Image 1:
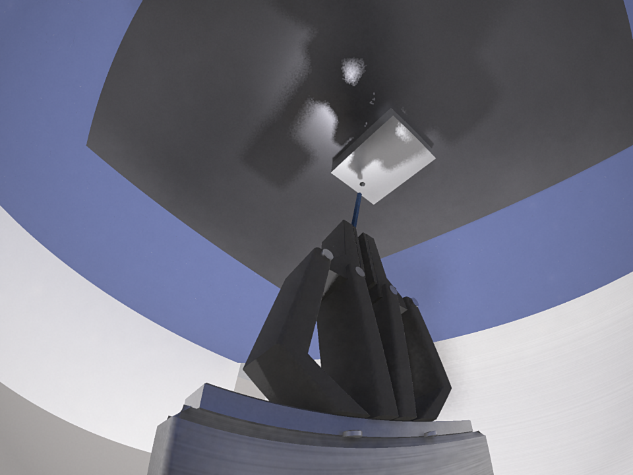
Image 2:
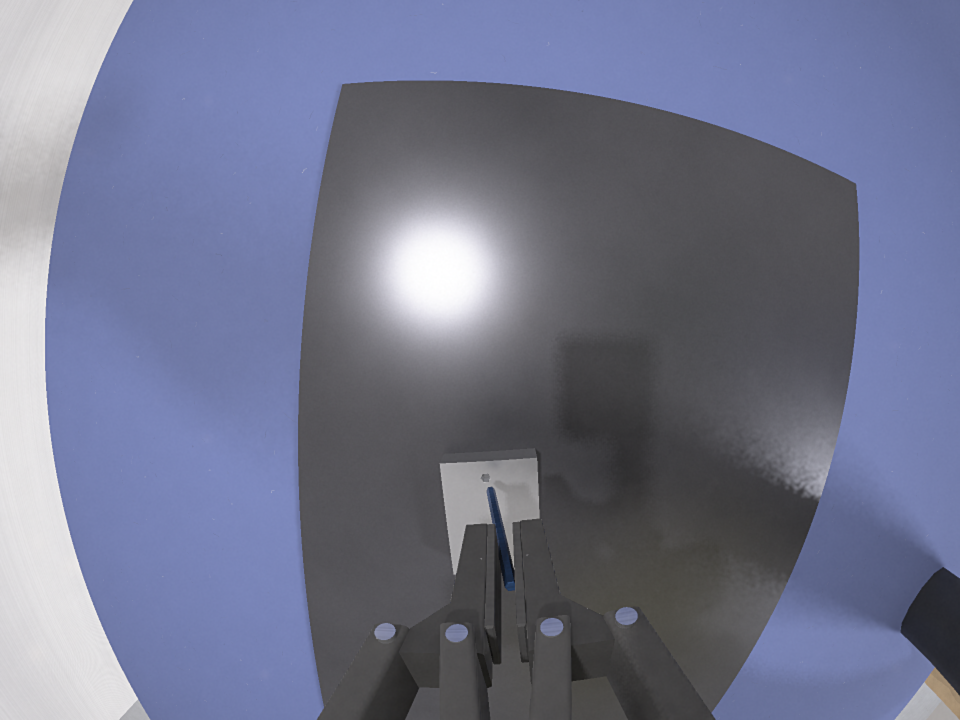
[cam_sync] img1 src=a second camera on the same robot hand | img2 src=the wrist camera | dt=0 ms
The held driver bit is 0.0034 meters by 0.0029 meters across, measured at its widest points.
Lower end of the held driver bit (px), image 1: (359, 194)
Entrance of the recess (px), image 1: (362, 184)
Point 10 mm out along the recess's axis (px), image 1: (362, 193)
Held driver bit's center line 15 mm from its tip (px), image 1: (356, 208)
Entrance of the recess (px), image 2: (485, 478)
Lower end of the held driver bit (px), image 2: (490, 490)
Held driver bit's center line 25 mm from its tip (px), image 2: (496, 520)
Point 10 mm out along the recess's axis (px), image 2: (484, 487)
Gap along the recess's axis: 13 mm
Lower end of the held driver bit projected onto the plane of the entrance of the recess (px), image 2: (491, 477)
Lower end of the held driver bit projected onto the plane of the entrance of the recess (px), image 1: (359, 182)
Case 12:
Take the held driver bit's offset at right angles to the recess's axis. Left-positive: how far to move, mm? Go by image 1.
-2 mm
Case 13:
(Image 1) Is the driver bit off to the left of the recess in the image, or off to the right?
It's off to the left.
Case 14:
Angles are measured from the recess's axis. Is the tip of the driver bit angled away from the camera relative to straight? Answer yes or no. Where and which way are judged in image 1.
yes
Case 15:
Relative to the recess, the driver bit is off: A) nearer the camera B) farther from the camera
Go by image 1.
A
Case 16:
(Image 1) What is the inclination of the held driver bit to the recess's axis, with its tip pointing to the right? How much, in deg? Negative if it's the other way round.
5
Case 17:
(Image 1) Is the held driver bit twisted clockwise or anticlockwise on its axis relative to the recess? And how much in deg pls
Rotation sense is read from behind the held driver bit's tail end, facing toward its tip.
Unclear from this view: somewhere between 18° clockwise and 12° anticlockwise. I'd look again from closer, or from another side.
